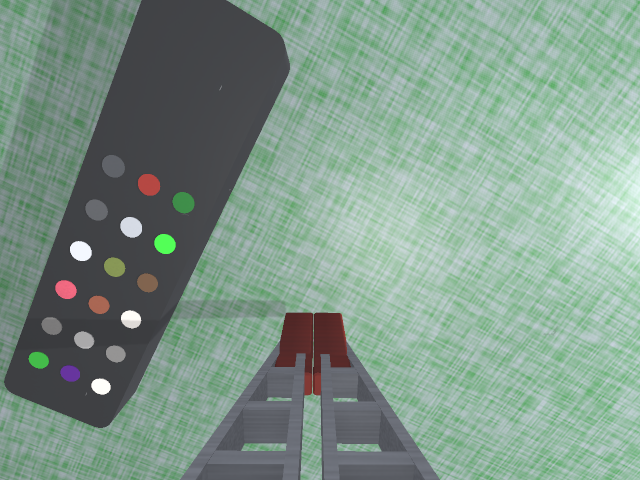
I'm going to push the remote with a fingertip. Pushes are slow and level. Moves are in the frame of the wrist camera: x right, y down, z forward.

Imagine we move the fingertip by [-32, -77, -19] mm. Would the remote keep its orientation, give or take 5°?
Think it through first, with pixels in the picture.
The push goes from [313, 320] to [213, 96].
In the picture, it goes mostly up.
The center of mass is at [141, 232]. Projected to the push's height, it's at [137, 233].
The push's line passes right of the center of mass.
Pushing up, right of the center of mass, turns it counterclockwise.
Answer: No
